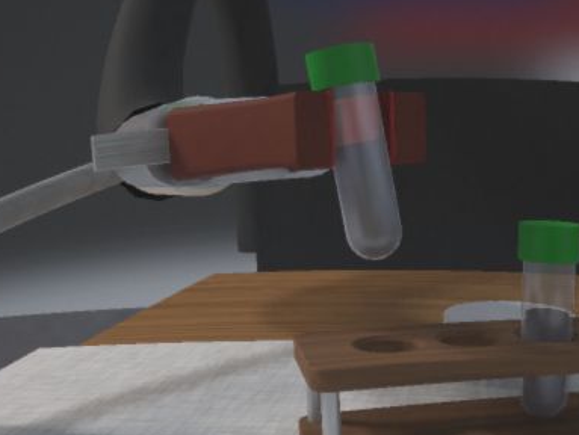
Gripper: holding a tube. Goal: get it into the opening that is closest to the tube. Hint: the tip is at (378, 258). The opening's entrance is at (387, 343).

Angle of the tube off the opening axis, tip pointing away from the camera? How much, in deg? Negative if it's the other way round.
0

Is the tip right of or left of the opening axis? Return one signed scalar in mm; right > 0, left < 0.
-2.0

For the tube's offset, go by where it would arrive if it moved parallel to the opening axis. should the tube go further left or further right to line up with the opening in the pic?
further right

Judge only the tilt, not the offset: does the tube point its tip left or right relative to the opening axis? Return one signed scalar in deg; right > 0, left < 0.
9

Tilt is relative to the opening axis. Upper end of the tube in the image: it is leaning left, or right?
left
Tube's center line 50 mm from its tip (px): (346, 86)
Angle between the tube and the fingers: 86°
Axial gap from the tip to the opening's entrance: 24.2 mm
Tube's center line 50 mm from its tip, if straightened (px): (374, 83)
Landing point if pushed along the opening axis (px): (380, 340)
